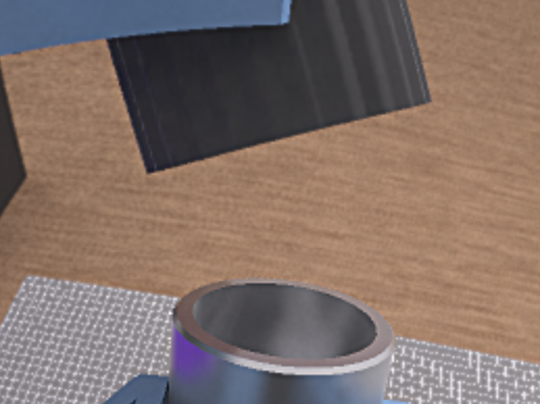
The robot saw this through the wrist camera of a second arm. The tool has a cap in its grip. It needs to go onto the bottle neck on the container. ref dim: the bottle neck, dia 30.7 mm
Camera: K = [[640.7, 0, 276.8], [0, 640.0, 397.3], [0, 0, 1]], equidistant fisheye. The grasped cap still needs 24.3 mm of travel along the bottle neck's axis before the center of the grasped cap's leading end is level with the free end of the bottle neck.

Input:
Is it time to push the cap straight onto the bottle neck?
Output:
Not yet. Tilt the cap's rear end 22° right and 5° closer to the camera, pivoting on its leading end. Shift the cap 2.7 mm right and 3.0 mm closer to the camera. Then push it straight on.
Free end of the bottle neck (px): [285, 316]
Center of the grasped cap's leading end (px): [287, 132]
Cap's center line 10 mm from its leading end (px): [267, 59]
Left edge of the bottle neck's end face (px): [178, 303]
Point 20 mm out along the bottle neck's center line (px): [304, 171]
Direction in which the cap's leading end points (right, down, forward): [0.26, 0.88, 0.41]
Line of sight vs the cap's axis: 89°
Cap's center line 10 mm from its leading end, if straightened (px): [297, 56]
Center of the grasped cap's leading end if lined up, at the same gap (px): [309, 138]
